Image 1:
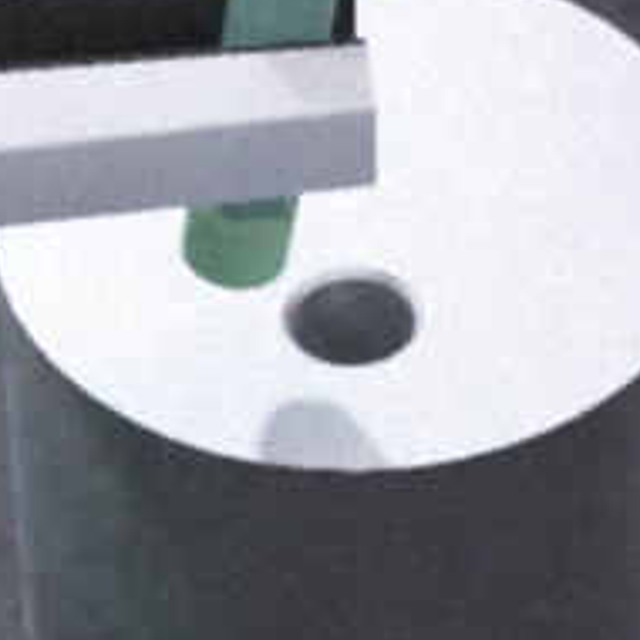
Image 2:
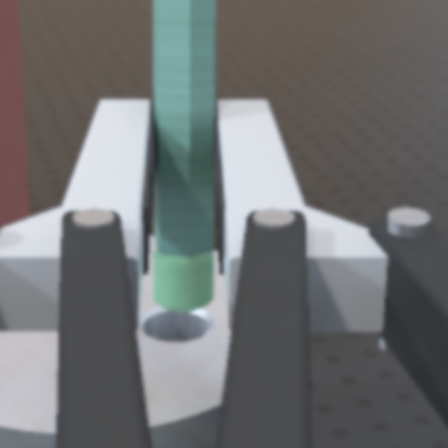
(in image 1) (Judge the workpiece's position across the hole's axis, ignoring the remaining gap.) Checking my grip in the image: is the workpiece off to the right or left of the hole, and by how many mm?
Left, 10.2 mm
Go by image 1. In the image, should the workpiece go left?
No
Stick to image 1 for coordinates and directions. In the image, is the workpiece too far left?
Yes
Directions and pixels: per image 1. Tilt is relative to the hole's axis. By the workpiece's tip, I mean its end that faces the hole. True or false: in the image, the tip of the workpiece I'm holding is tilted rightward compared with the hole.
False
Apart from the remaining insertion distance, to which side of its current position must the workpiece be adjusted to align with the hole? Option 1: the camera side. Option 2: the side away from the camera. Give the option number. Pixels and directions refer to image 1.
2
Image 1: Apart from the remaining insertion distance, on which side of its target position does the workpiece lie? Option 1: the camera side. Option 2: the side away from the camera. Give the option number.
1
